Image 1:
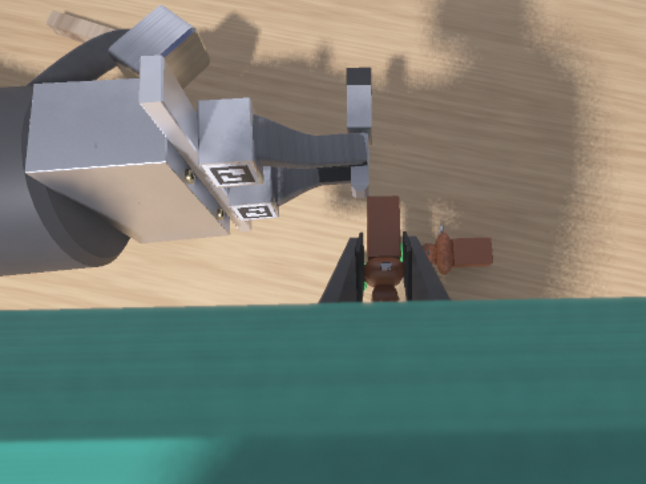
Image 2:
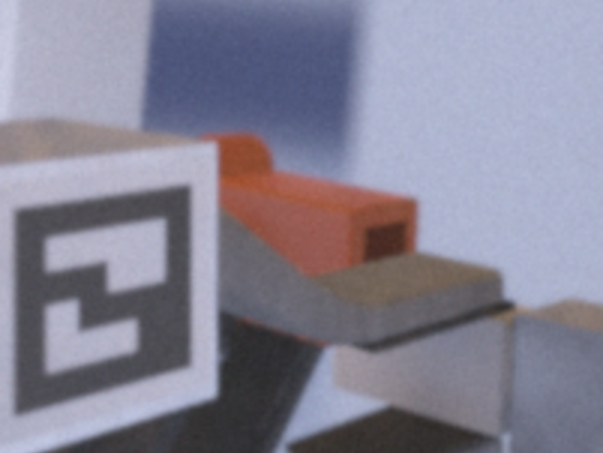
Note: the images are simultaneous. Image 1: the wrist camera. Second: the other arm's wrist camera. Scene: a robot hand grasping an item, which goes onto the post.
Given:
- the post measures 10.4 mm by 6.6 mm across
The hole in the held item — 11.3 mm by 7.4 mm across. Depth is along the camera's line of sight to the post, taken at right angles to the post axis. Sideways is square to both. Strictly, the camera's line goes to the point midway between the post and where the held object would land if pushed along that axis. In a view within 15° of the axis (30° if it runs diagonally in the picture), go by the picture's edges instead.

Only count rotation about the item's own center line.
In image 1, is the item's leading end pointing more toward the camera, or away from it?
Away
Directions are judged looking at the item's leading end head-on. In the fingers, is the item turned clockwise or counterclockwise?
Counterclockwise
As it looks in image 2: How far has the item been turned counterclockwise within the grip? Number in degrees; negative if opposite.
3
